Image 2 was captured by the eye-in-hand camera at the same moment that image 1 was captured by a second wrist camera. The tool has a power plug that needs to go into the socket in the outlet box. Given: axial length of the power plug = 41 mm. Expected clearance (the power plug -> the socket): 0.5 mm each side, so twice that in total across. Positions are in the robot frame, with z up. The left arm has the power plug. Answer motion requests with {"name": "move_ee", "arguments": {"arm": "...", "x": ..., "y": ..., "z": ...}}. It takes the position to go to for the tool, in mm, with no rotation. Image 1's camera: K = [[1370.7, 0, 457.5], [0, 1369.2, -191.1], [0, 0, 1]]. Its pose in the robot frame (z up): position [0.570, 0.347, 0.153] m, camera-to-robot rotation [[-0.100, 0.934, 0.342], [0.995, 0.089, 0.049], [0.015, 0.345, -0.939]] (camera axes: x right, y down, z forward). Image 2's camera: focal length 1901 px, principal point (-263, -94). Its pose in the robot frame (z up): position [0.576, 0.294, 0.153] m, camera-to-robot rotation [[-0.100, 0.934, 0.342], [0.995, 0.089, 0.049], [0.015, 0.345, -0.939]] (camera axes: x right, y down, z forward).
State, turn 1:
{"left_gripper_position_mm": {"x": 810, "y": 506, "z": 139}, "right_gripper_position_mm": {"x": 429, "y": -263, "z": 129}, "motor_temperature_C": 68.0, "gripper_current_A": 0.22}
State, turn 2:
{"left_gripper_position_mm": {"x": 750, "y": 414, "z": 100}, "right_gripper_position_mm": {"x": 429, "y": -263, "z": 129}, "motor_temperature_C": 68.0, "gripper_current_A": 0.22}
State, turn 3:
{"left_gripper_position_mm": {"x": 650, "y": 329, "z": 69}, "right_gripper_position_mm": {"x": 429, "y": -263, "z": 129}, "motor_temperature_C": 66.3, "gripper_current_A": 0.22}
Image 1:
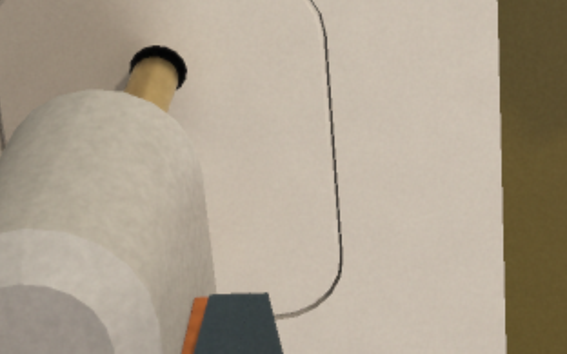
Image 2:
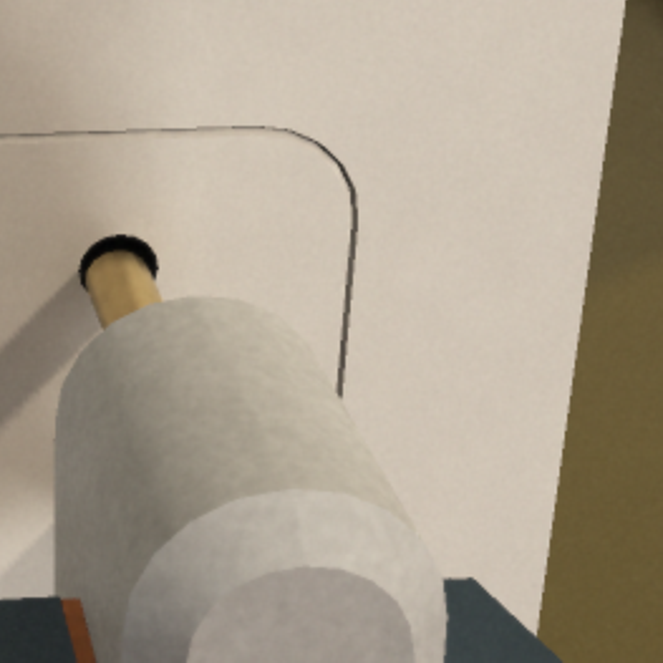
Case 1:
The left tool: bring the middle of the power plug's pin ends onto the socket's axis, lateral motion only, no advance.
{"name": "move_ee", "arguments": {"arm": "left", "x": 650, "y": 329, "z": 69}}
